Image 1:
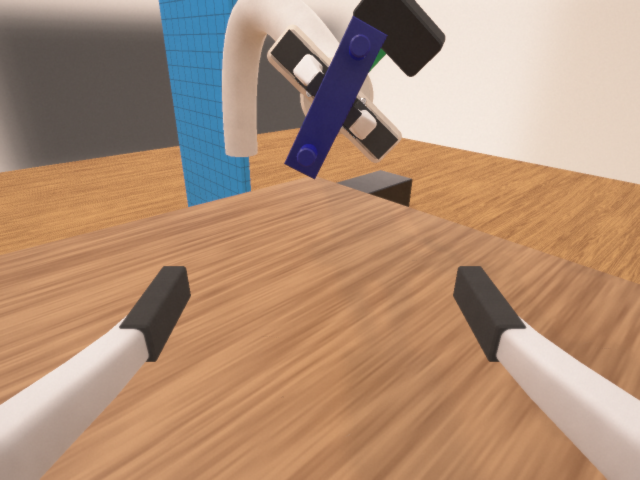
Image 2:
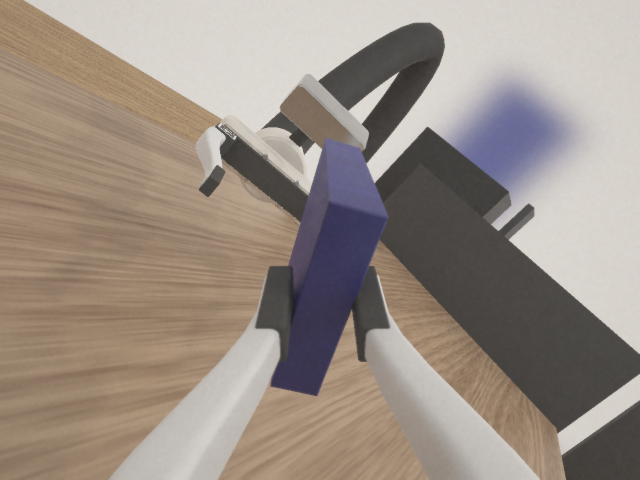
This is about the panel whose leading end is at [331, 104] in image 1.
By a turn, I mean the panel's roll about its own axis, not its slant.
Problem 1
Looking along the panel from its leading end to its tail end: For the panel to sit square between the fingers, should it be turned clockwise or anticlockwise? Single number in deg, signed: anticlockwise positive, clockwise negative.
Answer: -16
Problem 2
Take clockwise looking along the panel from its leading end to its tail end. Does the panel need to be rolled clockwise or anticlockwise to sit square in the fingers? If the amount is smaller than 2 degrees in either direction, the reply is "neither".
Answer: clockwise
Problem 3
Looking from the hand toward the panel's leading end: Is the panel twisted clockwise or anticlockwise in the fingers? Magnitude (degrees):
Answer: clockwise, 16 degrees
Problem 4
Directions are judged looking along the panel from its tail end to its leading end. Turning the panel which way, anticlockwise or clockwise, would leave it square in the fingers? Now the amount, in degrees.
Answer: anticlockwise, 16 degrees
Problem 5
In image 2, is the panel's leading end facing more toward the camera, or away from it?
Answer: away
